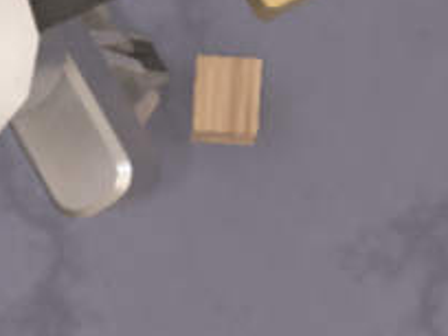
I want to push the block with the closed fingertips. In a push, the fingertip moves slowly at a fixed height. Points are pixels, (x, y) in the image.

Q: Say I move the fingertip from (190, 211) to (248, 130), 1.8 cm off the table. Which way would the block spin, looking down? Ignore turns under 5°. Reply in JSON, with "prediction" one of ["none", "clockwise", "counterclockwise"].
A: {"prediction": "counterclockwise"}
